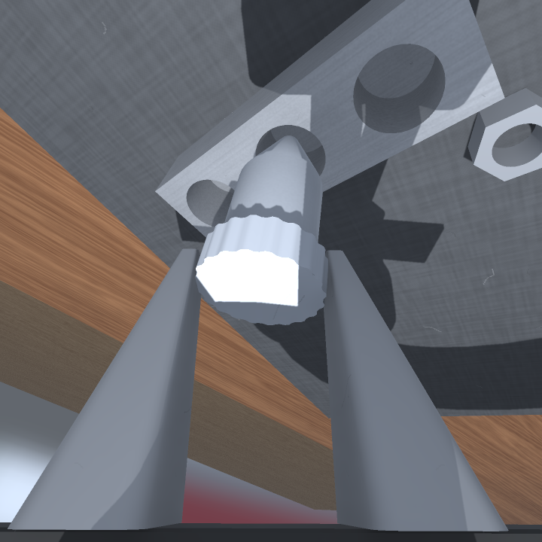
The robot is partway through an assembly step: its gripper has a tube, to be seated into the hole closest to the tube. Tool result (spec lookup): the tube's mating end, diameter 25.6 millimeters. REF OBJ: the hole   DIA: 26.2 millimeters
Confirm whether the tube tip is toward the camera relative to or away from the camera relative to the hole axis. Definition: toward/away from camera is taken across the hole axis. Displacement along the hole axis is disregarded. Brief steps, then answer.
Tip at (289, 143), hole at (289, 159)
Gap along the axis ≈ 6.2 mm
Pushed straight in, it lands at (292, 134)
Its miss has a component of 23.7 px toward the camera
Scale that way ≈ 2.53 px/mm
Offset = 23.7 / 2.53 = 9.4 mm
Final answer: Toward
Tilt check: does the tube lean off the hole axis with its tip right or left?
Left
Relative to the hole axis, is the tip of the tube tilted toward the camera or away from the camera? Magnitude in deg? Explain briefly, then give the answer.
If it were straight, the tube would be seen about 30° from end-on
It's seen about 34° from end-on
Its back end leans 34 - 30 = 4° away from the camera, so its tip points toward the camera
Final answer: 4 deg toward
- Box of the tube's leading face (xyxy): [279, 135, 298, 152]
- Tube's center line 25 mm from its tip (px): (279, 193)
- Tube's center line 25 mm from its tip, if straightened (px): (275, 187)
